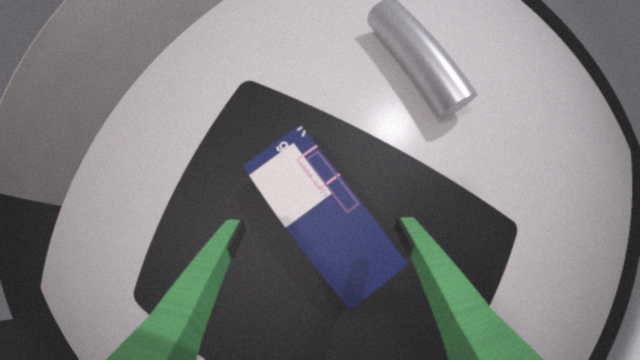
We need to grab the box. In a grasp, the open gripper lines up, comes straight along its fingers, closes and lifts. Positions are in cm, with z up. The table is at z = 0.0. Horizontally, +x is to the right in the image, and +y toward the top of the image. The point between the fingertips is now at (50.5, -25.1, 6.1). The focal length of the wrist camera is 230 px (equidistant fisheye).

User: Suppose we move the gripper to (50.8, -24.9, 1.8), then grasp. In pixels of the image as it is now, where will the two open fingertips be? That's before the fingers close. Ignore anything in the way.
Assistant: (271, 221) and (378, 219)

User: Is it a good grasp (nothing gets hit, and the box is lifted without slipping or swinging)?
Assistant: No.
